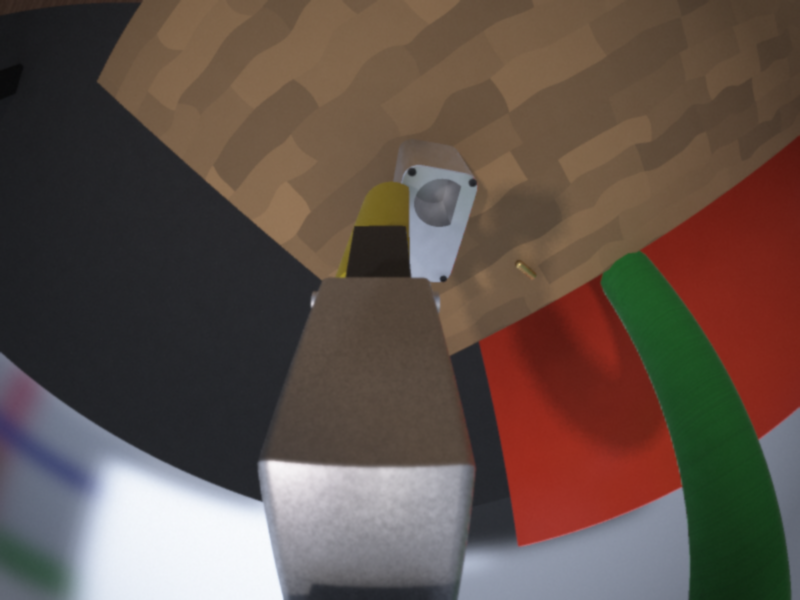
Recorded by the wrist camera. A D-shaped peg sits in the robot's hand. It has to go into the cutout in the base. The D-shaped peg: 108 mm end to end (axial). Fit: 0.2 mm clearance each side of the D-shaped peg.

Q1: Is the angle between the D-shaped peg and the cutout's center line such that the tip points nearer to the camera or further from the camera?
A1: Further
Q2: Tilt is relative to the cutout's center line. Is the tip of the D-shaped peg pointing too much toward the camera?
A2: No
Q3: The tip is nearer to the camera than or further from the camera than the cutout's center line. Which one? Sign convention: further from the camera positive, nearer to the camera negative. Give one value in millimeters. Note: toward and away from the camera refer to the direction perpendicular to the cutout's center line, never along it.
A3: -11
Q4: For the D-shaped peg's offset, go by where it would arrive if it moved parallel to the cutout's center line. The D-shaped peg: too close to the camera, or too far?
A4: Too close
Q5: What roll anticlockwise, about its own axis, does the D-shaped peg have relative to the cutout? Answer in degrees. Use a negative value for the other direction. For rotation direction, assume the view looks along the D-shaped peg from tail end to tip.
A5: 8
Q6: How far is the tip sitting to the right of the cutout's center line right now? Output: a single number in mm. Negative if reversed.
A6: -34
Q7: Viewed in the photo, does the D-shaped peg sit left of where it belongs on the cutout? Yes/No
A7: Yes
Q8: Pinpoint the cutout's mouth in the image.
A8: (440, 203)
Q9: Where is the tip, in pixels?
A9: (391, 209)
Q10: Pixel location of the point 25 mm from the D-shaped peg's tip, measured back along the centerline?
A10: (389, 223)
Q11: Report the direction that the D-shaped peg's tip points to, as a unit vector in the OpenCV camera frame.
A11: [0.06, -0.57, 0.82]
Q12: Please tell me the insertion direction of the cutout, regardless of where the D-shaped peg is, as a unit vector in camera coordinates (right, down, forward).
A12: [0.00, -0.67, 0.74]
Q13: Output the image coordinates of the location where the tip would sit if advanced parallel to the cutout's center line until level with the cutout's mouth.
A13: (391, 197)
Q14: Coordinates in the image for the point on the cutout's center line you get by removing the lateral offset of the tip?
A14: (444, 215)
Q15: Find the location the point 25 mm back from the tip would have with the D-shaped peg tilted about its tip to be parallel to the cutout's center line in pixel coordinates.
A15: (392, 228)
